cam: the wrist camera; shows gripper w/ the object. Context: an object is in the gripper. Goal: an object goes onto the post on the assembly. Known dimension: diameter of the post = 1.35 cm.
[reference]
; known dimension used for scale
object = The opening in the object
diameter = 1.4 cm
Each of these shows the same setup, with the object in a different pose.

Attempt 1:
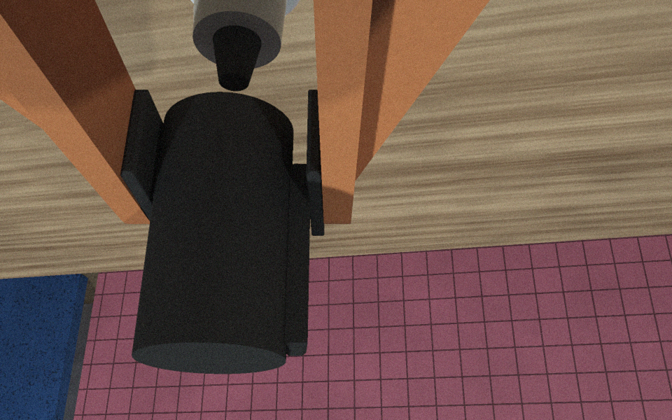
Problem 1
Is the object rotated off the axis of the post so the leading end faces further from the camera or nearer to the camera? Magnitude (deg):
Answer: 0 degrees

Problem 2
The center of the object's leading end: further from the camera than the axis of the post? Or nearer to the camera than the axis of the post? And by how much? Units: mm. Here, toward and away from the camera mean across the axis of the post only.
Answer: 0 mm
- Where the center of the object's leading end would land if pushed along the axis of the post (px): (233, 82)
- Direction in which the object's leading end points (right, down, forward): [0.00, -0.91, 0.42]

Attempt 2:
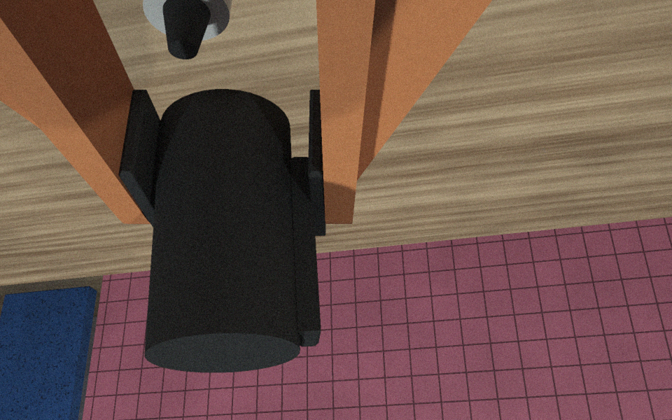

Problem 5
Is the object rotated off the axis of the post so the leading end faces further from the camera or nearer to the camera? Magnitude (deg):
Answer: Further, 2 degrees

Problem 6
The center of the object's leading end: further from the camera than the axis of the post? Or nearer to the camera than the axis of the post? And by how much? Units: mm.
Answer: Nearer, 2 mm
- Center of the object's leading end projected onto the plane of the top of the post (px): (231, 48)
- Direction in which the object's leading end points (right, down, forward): [-0.07, -0.89, 0.45]
